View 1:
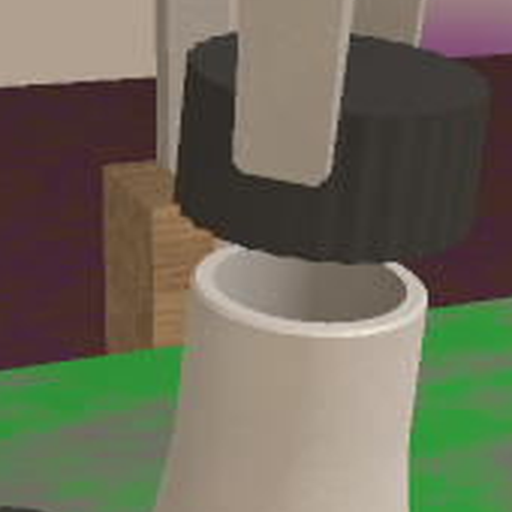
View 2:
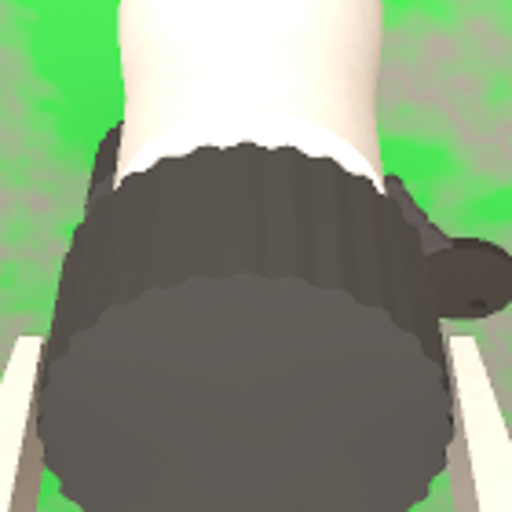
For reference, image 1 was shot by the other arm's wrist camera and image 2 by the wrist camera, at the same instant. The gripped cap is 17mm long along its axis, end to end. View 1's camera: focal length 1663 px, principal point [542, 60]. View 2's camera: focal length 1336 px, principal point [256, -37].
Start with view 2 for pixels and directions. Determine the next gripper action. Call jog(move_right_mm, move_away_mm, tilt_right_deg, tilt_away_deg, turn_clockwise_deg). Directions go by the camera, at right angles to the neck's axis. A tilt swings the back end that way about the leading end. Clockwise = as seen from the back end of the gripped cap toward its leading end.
jog(0.2, 0.5, 0, 0, 0)
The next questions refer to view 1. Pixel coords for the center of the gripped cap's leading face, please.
[324, 206]
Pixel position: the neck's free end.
[310, 281]
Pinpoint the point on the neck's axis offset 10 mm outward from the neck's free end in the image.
[320, 203]
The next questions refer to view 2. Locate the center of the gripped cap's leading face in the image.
[246, 291]
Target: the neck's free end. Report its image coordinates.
[249, 229]
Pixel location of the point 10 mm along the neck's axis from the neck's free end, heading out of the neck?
[248, 298]
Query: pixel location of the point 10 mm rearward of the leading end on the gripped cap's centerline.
[245, 370]
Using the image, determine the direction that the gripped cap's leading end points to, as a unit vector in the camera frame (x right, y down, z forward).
[0.00, -0.48, 0.88]
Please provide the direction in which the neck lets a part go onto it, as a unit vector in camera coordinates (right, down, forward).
[0.00, -0.48, 0.88]
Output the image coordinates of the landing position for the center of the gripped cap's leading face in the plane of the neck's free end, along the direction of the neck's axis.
[247, 225]
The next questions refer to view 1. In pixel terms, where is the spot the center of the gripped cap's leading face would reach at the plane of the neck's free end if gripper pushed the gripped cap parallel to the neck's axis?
[315, 282]
